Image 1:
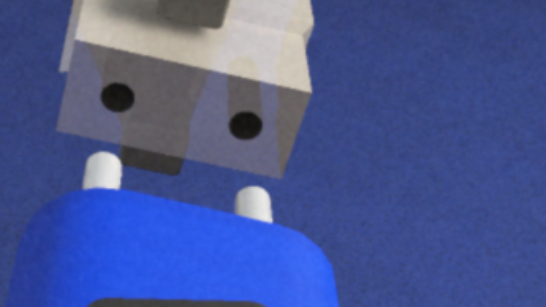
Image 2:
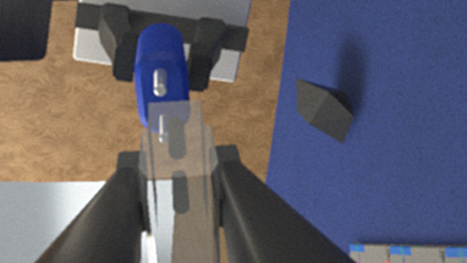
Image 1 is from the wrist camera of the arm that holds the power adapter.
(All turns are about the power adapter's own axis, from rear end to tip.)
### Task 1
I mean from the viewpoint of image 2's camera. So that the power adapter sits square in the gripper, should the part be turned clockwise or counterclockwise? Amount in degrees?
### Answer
clockwise, 13.7°
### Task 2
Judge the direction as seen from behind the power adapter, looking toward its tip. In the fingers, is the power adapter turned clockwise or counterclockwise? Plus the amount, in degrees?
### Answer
clockwise, 13.7°
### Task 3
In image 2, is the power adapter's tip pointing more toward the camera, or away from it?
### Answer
toward
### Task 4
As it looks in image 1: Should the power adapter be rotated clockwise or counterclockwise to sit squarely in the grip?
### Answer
counterclockwise
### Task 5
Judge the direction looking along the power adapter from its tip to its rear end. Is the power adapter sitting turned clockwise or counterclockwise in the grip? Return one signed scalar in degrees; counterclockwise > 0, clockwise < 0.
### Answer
13.7
